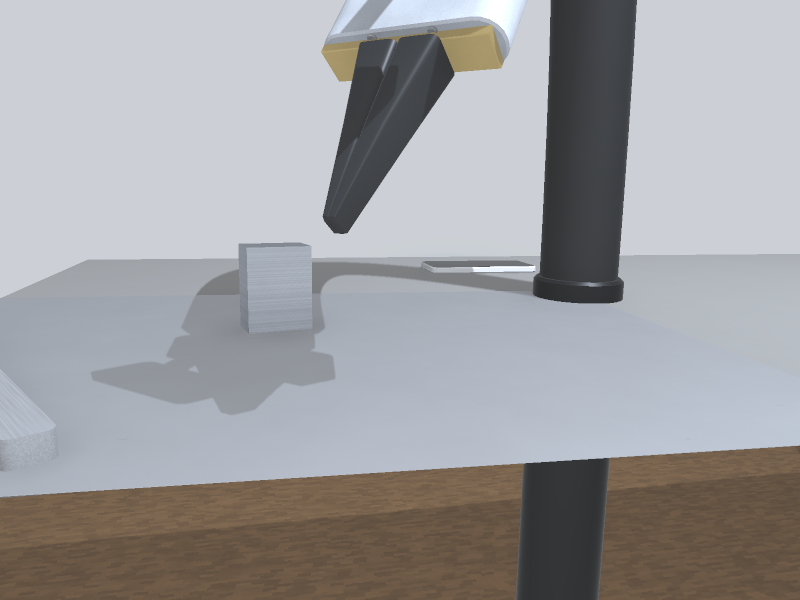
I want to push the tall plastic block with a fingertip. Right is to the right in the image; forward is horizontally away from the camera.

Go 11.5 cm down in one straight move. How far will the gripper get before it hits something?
About 8.8 cm
